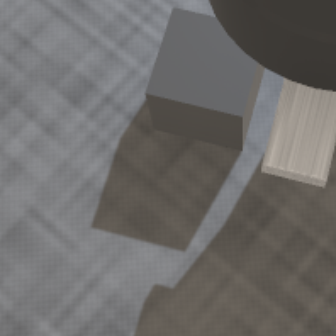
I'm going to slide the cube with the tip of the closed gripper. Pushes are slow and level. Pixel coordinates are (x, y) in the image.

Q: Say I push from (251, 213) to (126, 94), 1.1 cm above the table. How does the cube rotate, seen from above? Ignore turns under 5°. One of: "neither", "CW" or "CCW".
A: CW
